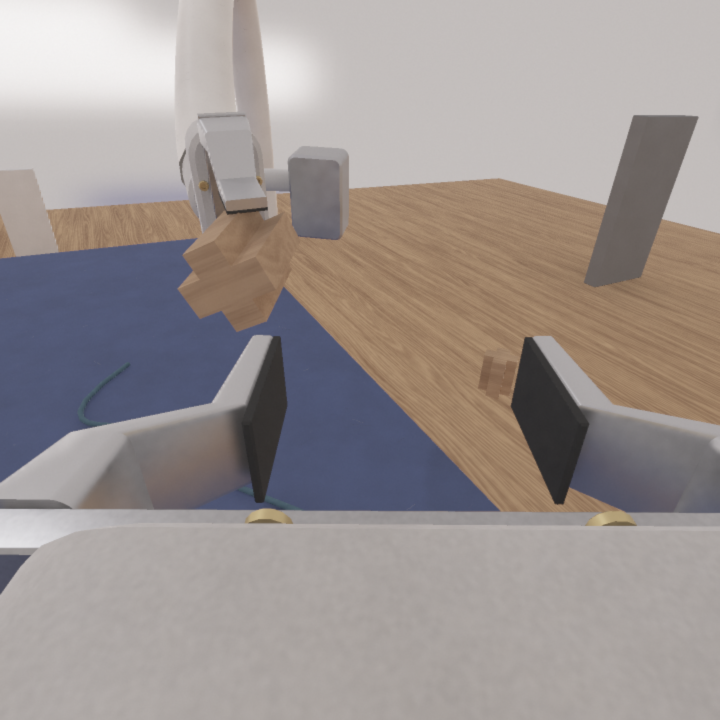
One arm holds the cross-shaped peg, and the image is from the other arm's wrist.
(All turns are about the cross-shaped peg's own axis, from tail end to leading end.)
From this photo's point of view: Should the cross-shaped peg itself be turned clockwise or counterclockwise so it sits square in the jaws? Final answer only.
Clockwise
